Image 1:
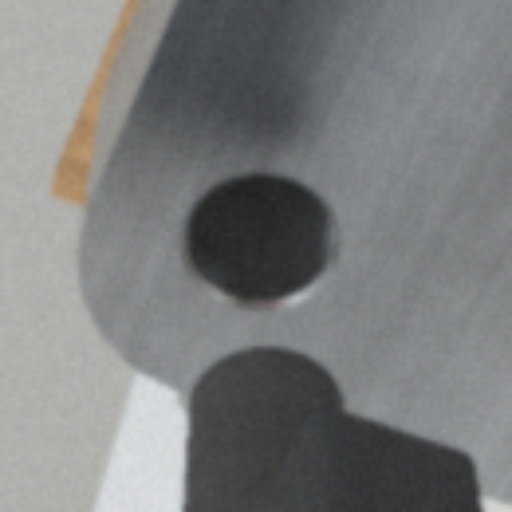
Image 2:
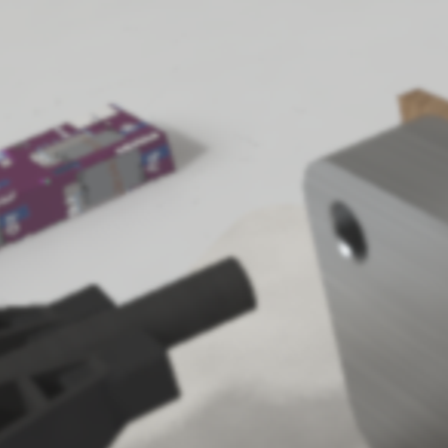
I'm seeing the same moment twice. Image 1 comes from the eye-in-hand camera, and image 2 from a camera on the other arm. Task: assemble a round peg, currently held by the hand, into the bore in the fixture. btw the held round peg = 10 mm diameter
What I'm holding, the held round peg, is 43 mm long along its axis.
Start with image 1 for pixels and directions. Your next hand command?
It's lined up and straight, so slide it straight in.
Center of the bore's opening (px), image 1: (260, 242)
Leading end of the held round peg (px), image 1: (266, 412)
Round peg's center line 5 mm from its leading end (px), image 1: (266, 462)
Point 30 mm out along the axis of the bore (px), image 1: (263, 507)
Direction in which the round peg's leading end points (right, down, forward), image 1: [0.01, -0.41, 0.91]
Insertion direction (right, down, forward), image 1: [0.00, -0.40, 0.92]
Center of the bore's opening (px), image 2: (348, 232)
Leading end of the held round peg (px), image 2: (242, 283)
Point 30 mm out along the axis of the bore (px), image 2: (192, 304)
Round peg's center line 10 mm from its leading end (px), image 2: (188, 307)
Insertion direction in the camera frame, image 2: [0.80, -0.39, 0.45]
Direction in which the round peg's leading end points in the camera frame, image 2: [0.81, -0.38, 0.44]
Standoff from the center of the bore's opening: 21 mm
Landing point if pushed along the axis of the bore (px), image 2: (349, 234)
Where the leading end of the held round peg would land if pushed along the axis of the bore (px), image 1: (263, 240)
